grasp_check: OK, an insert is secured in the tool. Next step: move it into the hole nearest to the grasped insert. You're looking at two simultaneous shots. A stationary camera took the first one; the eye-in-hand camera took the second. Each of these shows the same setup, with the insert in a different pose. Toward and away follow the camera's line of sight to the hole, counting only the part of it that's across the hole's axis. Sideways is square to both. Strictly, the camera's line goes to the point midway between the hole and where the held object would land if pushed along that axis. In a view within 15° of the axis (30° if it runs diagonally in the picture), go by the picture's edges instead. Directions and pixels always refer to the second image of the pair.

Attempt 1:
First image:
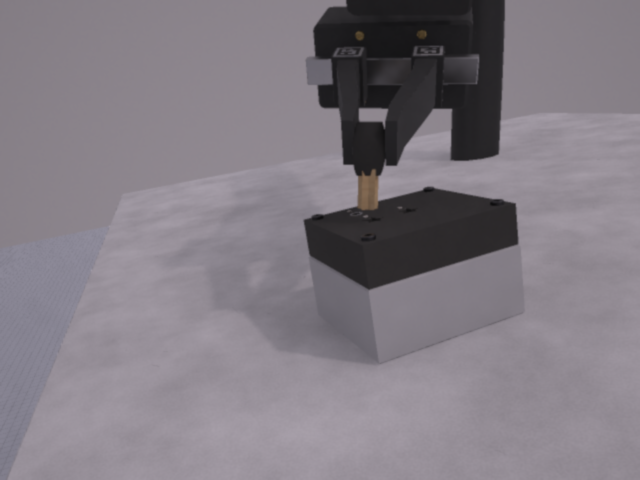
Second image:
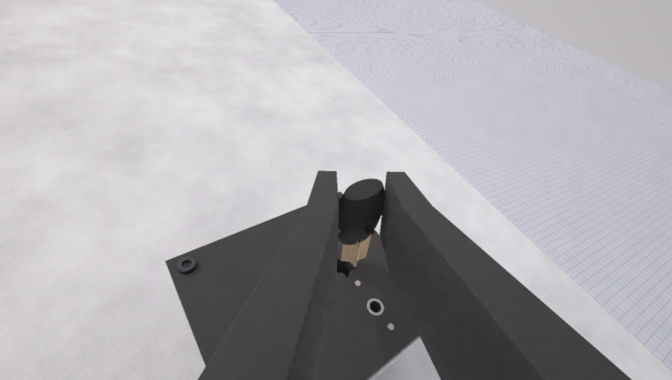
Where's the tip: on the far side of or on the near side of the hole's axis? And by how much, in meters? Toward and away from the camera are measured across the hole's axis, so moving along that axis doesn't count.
Far side, 0.0018 m
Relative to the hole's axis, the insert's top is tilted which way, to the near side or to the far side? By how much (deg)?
Near side, 9°
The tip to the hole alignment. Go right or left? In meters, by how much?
Left, 0.0012 m
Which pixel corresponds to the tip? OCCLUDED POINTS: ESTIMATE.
(352, 255)
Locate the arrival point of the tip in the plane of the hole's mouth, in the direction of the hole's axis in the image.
(349, 263)

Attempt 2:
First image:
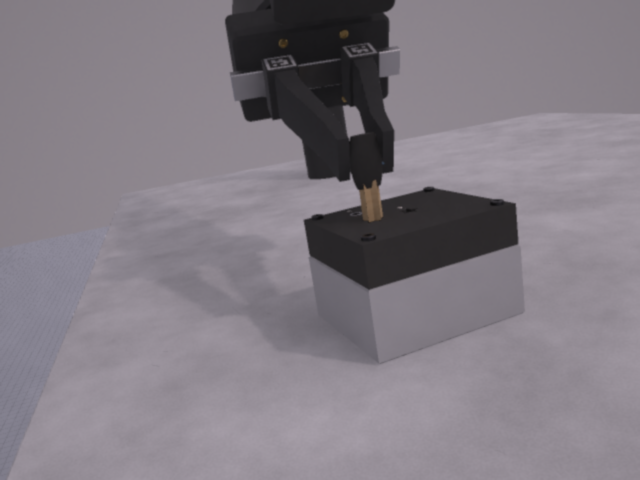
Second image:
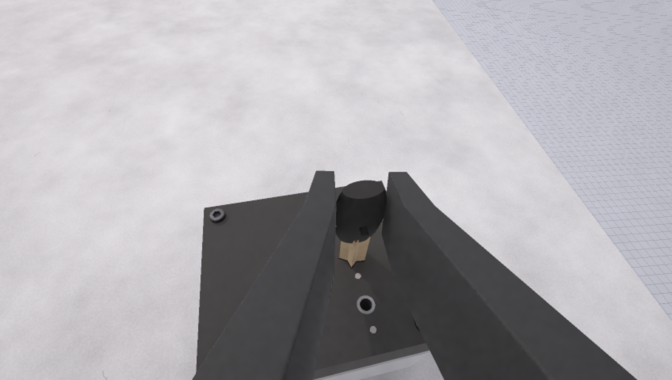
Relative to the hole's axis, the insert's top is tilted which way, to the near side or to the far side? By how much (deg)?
0°
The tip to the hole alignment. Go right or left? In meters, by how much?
Right, 0.0001 m
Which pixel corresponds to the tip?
(352, 255)
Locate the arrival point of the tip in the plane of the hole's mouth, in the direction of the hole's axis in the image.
(352, 255)

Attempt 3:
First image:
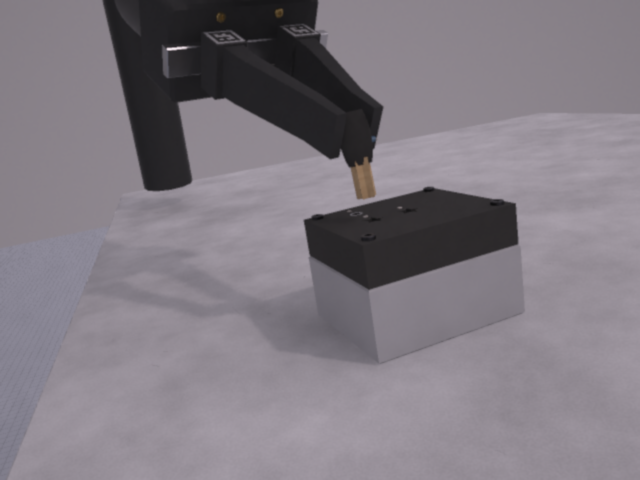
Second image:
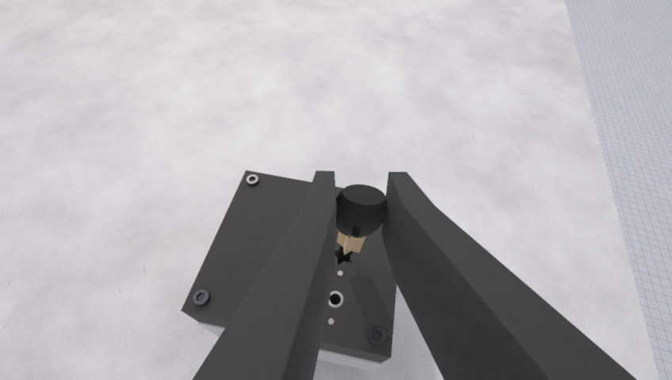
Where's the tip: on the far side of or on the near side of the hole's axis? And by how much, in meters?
Near side, 0.0001 m
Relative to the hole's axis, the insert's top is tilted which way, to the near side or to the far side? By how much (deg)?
Near side, 5°
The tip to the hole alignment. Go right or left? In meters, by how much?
Left, 0.0015 m
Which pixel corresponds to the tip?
(349, 244)
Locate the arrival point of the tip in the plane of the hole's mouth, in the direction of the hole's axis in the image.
(347, 255)
